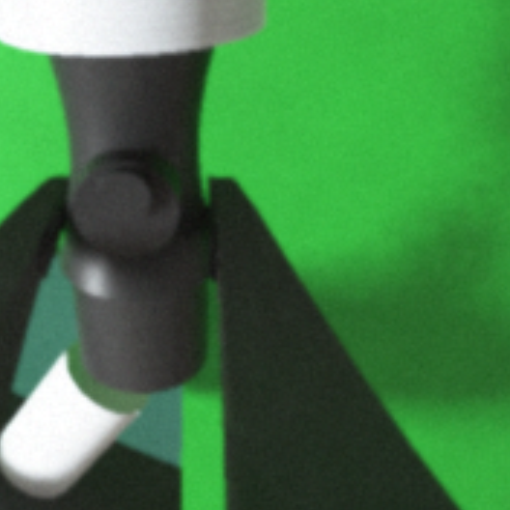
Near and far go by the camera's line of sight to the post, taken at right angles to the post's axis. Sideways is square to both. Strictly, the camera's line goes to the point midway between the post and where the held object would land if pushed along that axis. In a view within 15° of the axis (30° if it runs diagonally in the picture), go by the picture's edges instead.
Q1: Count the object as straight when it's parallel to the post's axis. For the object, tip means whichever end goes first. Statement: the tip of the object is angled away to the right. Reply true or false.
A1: true
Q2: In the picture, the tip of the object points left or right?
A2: right
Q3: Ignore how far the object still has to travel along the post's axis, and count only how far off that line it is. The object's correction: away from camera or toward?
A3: Away from the camera.
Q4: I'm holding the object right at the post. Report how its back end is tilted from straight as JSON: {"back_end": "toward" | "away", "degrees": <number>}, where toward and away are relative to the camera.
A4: {"back_end": "toward", "degrees": 13}
